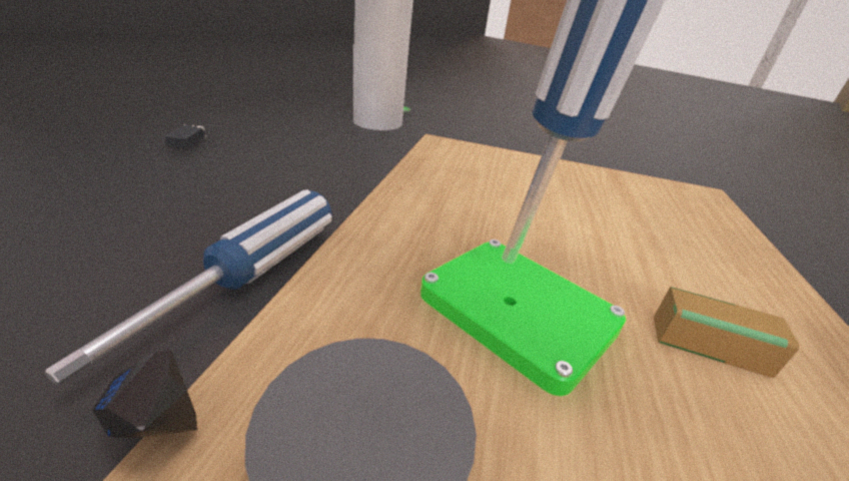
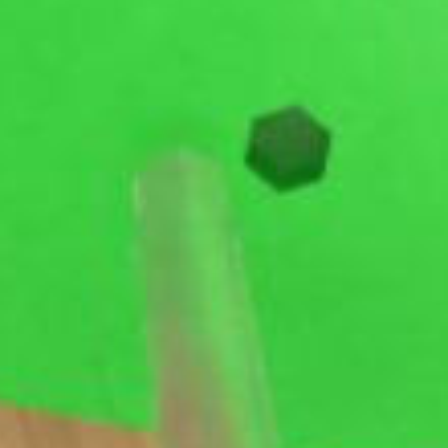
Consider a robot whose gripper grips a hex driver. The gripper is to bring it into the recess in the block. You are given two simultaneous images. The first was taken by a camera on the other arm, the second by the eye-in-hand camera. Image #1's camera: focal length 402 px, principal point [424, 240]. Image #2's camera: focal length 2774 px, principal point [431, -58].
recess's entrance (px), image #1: [509, 301]
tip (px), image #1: [508, 259]
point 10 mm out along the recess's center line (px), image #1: [514, 284]
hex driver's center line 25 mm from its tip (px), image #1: [525, 217]
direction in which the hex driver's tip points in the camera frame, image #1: [-0.14, 0.71, 0.69]
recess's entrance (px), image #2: [288, 148]
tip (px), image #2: [178, 187]
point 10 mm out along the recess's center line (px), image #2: [281, 178]
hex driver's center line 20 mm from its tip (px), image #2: [197, 311]
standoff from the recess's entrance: 20 mm
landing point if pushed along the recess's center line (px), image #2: [203, 127]
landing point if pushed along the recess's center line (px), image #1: [499, 293]
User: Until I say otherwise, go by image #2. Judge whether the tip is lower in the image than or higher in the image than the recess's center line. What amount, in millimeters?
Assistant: 2 mm higher
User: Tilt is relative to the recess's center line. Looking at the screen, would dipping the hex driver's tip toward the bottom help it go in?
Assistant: Yes
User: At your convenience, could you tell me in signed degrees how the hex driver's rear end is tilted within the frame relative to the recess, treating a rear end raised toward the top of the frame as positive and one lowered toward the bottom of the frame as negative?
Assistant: -9°
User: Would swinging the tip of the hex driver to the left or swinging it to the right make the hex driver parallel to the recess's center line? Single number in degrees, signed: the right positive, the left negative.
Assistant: 8
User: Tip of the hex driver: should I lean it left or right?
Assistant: Right.
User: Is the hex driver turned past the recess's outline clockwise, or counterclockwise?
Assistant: counterclockwise
